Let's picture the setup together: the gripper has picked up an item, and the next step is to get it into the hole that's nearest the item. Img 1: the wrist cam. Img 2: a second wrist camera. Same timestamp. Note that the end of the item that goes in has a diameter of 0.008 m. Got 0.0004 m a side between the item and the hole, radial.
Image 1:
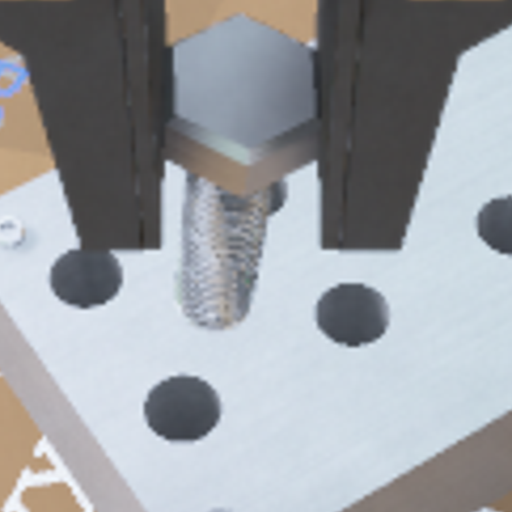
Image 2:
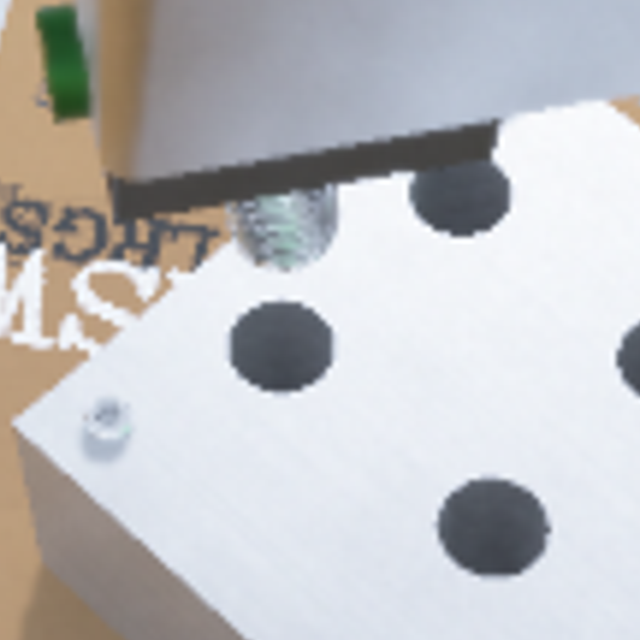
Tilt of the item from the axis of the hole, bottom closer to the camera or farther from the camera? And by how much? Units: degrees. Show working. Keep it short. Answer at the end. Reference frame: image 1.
Bottom at [213, 298]
30 mm back along its center line: [239, 114]
If it were straight, that would be at [207, 84]
The difference has a component of 28.7 px closer to the camera
At about 9.65 px/mm, that's 28.7 / 9.65 = 3.0 mm
Its rear end leans asin(3.0 / 30) = 6° that way, so its bottom points farther from the camera
Final answer: 6° farther

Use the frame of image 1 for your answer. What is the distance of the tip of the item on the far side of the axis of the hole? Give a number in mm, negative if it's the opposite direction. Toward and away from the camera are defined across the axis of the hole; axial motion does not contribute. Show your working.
Image 1: bottom at [213, 298], hole at [182, 408]
Image 2: bottom at [284, 224], hole at [281, 346]
Let g be the gap along the axis, d the offset away from image 1's camera, and s the offset to the right in image 1
s ≈ 3.8 mm
In image 1 it looks 10.6 mm out along the axis: 0.51 g + 0.86 d - 0.02 s = 10.6
In image 2 it looks 0.1 mm across the axis (right is positive): 0.96 d + 0.28 s = 0.1
Solving: g = 22.6 mm, d = -1.0 mm
Final answer: -1.0

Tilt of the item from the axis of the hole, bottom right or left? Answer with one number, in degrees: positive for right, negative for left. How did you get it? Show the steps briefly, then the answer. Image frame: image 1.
Bottom at [213, 298]
30 mm back along its center line: [239, 114]
If it were straight, that would be at [207, 84]
The difference has a component of 30.6 px right
At about 12.37 px/mm, that's 30.6 / 12.37 = 2.5 mm
Its rear end leans asin(2.5 / 30) = 5° that way, so its bottom points left
Final answer: -5
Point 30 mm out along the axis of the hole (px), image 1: [171, 246]
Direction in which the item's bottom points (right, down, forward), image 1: [-0.09, 0.33, 0.94]
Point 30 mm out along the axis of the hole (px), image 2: [285, 113]
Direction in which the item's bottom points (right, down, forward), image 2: [0.07, 0.32, 0.94]
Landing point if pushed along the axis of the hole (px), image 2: [281, 388]
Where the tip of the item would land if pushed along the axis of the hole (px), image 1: [216, 414]
